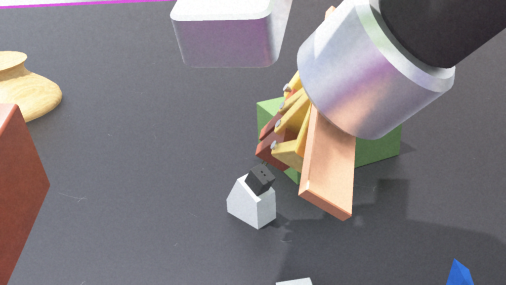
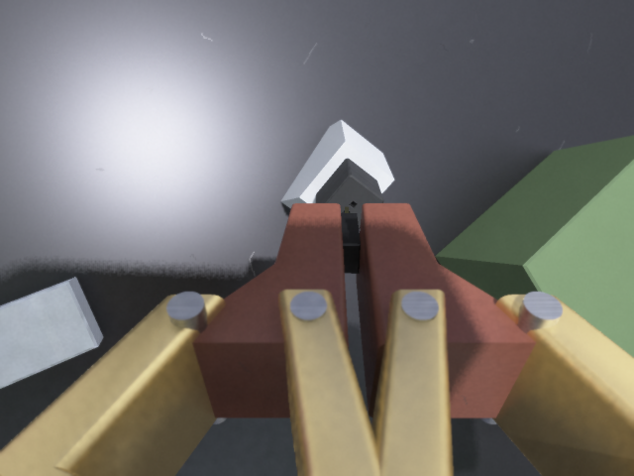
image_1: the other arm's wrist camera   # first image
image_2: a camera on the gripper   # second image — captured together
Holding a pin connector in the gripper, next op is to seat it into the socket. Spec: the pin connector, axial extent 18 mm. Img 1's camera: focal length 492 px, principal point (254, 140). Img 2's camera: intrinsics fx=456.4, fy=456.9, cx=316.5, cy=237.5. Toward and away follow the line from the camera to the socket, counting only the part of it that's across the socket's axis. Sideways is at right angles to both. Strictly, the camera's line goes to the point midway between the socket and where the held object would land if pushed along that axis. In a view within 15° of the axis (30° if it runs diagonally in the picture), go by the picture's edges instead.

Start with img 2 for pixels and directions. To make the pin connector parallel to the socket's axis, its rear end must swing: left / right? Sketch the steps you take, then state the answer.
Tip at (346, 213)
10 mm back along its center line: (348, 236)
If it were straight, that would be at (349, 235)
The difference has a component of 1.4 px left
At about 5.28 px/mm, that's 1.4 / 5.28 = 0.3 mm
Its rear end leans asin(0.3 / 10) = 2° that way, so its tip points right
So: Right
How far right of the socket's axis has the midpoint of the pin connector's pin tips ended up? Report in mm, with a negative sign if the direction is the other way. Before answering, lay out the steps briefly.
Tip at (346, 213), socket at (349, 208)
Gap along the axis ≈ 9.3 mm
Pushed straight in, it lands at (344, 197)
Its miss has a component of 3.8 px left
Scale that way ≈ 4.38 px/mm
Offset = 3.8 / 4.38 = 0.9 mm
So: -0.9
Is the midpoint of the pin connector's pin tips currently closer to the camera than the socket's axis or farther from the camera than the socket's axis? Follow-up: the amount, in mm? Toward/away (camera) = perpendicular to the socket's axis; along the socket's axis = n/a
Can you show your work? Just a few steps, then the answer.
Img 2: tip at (346, 213), socket at (349, 208)
Img 1: tip at (263, 164), socket at (263, 173)
Let g be the gap along the axis, d the offset away from img 2's camera, and s the offset to the right in img 2
s ≈ -0.9 mm
In img 2 it looks 0.9 mm out along the axis: 0.4 g + 0.92 d + 0.01 s = 0.9
In img 1 it looks 4.6 mm out along the axis: 0.65 g + 0.3 d + 0.69 s = 4.6
Solving: g = 9.5 mm, d = -3.1 mm
So: 3.1 mm closer
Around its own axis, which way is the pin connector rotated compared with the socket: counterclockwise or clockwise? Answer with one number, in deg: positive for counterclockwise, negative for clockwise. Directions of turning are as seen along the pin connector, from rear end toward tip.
38
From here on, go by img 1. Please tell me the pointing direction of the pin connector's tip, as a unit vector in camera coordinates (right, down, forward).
[-0.35, 0.58, 0.73]
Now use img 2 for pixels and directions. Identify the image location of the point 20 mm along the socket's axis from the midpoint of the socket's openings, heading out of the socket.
(356, 250)
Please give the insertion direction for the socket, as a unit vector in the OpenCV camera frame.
[0.00, -0.45, 0.89]
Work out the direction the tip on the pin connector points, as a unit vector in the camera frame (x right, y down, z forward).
[0.02, -0.48, 0.88]
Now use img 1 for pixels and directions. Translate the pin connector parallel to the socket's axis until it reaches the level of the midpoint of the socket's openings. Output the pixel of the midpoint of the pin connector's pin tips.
(258, 173)
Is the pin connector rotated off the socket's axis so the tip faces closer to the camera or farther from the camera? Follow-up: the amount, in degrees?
1 deg farther
